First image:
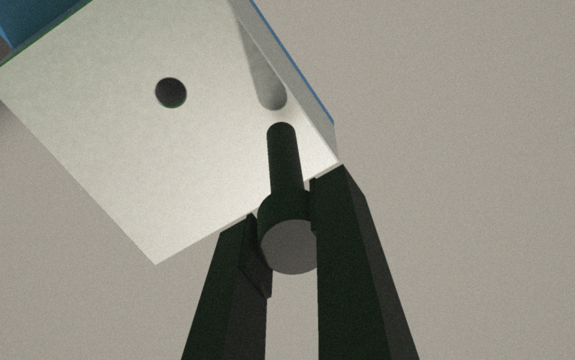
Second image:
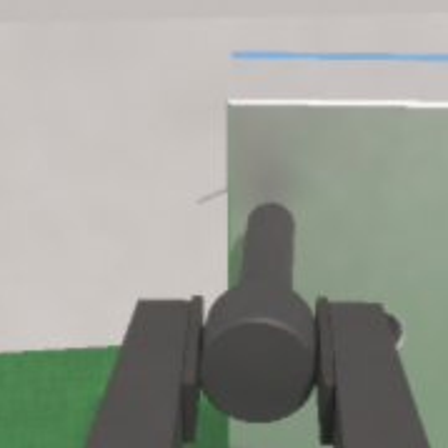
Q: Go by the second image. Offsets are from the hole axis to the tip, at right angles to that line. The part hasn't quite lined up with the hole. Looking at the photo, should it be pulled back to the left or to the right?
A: It should be pulled back to the right.

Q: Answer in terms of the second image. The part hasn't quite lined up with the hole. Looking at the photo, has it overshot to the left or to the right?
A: It has overshot to the left.

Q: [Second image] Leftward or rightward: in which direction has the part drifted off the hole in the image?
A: Leftward

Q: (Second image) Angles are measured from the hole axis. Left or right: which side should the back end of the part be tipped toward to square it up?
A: Right

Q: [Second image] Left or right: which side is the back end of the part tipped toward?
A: Left

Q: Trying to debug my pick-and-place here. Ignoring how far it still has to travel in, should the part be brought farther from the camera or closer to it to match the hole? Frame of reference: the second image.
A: Farther

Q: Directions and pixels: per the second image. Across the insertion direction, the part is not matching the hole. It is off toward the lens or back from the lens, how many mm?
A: Toward the lens, 28.5 mm.

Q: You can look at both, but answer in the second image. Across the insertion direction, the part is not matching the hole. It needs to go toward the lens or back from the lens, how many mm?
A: Back from the lens, 28.5 mm.

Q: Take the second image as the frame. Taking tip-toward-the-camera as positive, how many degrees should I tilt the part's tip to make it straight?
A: 3 degrees

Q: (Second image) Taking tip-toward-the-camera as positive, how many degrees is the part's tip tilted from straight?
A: -3 degrees

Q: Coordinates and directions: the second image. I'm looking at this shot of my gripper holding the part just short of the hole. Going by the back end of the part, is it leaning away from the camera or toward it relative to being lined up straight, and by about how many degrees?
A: Toward the camera, 3°
